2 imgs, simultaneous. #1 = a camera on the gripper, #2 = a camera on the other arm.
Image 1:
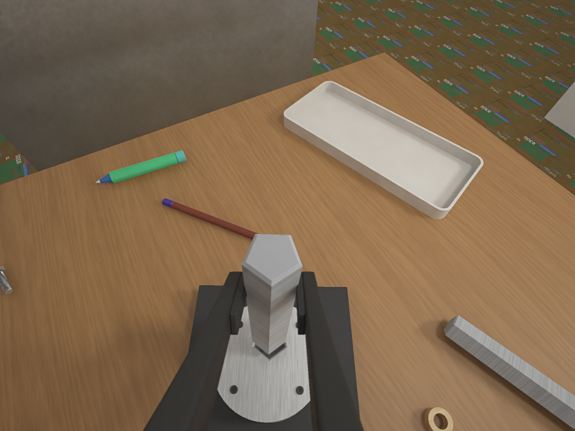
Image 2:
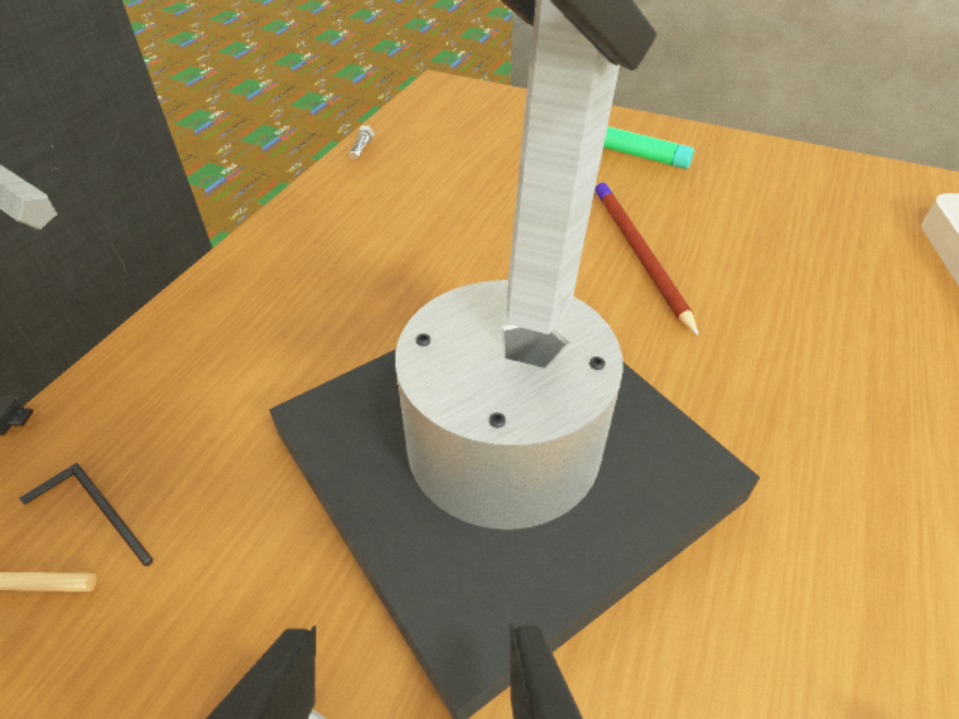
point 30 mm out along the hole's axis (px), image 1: (267, 329)
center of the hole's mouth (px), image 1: (269, 341)
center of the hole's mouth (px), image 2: (532, 342)
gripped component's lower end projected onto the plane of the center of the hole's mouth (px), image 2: (532, 342)
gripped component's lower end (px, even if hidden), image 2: (534, 313)
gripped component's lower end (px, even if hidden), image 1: (269, 336)
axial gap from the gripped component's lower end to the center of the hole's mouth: 12.3 mm
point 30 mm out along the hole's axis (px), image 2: (538, 266)

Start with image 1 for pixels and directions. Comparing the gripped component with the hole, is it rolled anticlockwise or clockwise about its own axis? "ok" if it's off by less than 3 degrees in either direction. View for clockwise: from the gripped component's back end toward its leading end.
ok

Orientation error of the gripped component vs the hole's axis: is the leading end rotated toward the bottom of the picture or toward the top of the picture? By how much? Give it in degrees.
1 degree down

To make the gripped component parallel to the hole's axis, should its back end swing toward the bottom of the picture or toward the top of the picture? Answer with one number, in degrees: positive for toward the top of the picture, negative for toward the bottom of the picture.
-1
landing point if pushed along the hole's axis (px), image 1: (269, 340)
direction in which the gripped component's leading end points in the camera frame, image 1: [-0.06, 0.56, 0.83]
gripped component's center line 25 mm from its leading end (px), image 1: (269, 325)
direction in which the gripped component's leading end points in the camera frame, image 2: [-0.04, 0.67, 0.74]
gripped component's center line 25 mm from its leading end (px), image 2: (544, 246)
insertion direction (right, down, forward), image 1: [-0.01, 0.55, 0.84]

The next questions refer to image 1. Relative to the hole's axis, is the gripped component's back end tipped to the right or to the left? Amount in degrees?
3 degrees right

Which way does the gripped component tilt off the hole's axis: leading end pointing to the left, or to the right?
left
